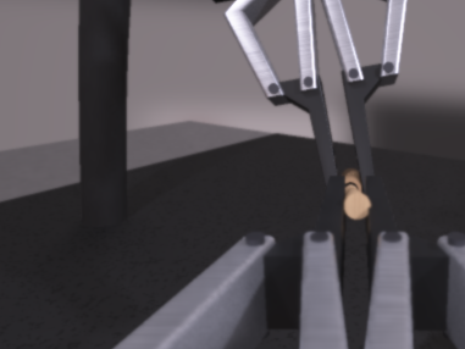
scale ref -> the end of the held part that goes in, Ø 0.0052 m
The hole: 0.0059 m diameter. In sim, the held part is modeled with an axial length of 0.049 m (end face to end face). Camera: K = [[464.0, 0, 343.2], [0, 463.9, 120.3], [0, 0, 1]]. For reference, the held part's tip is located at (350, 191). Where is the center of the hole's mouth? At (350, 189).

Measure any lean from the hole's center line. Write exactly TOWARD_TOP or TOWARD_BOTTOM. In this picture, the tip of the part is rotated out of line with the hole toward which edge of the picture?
TOWARD_BOTTOM
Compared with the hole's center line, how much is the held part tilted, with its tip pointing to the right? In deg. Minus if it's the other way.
-3
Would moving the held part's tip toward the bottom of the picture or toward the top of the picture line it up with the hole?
Down
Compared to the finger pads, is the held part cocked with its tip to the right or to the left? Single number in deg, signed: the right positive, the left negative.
-3
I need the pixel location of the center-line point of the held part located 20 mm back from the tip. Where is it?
(353, 196)
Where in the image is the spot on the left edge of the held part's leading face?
(344, 191)
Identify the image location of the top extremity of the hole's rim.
(350, 182)
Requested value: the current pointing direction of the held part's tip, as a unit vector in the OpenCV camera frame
[-0.02, 0.07, 1.00]
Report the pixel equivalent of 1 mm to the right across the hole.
2.4
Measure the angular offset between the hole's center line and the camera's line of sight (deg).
12 degrees
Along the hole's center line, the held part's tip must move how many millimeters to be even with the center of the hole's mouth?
Can't tell exactly from nearly end-on: about 3 to 24 mm. A side view would settle it.
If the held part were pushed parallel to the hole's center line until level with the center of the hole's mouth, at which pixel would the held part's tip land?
(351, 186)
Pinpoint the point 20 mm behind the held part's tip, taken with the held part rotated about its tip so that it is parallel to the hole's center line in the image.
(350, 203)
